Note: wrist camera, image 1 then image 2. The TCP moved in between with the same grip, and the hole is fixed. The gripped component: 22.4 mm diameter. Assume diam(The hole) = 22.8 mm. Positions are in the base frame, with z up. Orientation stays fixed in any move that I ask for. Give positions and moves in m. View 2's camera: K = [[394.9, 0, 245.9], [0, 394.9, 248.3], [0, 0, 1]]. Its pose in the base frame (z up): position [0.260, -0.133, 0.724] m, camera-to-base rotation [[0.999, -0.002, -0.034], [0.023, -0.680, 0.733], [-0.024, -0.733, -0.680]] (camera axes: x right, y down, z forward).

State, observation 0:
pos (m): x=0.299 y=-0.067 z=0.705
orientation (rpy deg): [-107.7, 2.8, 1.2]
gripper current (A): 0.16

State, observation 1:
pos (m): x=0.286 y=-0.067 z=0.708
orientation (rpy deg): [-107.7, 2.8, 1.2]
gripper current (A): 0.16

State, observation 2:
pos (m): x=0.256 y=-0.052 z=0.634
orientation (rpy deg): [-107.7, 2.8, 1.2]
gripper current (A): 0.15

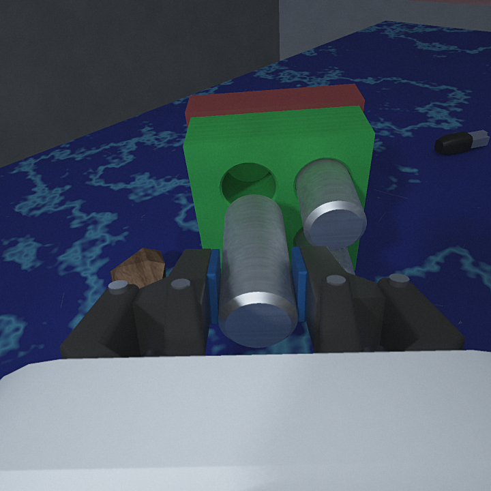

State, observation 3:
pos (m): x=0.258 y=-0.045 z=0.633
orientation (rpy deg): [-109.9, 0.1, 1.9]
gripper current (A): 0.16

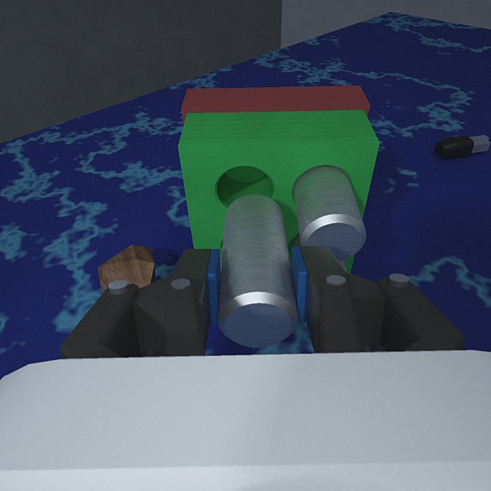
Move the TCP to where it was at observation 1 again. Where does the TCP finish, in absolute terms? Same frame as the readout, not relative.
x=0.286 y=-0.067 z=0.708

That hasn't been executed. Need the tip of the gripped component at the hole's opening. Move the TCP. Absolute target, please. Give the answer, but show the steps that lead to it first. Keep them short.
Now at x=0.258 y=-0.045 z=0.633
Move by x=-0.003 y=0.010 z=0.004
x: 0.258 - 0.003 = 0.255
y: -0.045 + 0.010 = -0.035
z: 0.633 + 0.004 = 0.637
Answer: x=0.255 y=-0.035 z=0.637

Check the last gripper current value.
0.16 A
